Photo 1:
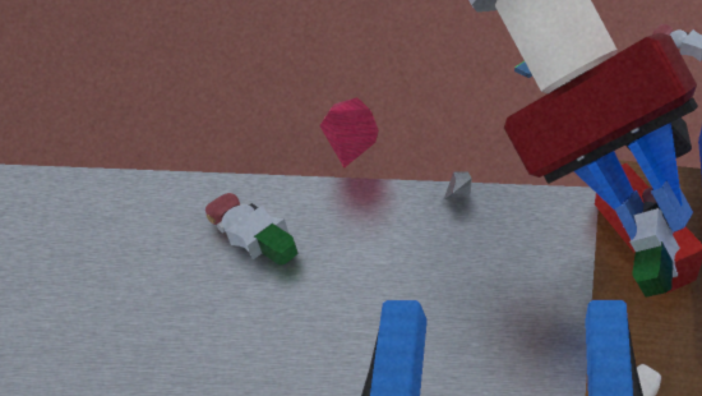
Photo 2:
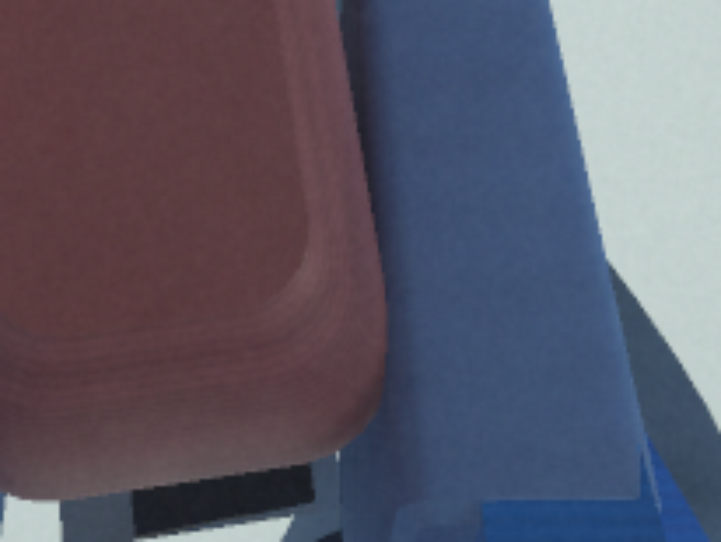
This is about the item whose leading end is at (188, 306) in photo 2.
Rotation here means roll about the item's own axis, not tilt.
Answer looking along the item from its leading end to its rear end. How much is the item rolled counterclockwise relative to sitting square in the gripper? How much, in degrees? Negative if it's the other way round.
-8
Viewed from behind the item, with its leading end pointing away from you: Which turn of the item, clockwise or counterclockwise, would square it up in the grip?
Clockwise
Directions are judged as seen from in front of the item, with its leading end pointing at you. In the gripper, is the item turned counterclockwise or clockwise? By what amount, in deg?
Clockwise, 8°
